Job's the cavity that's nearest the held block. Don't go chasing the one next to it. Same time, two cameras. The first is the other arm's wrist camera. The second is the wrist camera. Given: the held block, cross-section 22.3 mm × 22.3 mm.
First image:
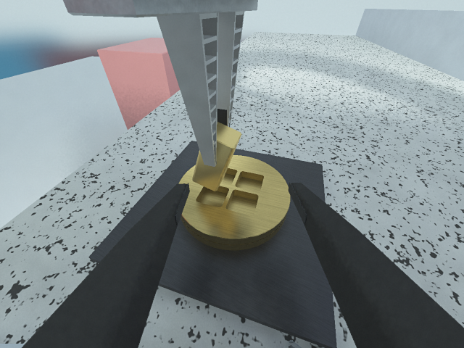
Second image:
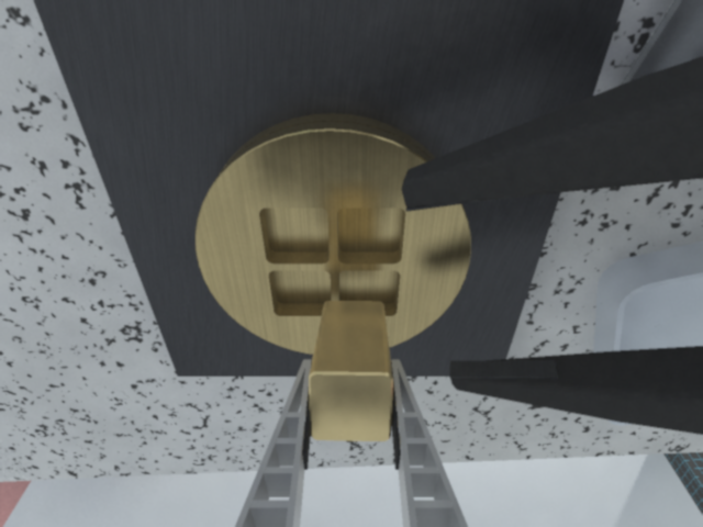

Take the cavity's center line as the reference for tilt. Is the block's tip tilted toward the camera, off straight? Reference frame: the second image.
No.
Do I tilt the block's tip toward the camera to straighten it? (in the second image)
Yes.
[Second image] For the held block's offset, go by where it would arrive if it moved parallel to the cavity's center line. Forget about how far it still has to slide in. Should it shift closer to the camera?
Yes
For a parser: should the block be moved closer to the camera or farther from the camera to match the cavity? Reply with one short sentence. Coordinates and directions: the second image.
It should be moved closer to the camera.
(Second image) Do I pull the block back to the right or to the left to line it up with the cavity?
right
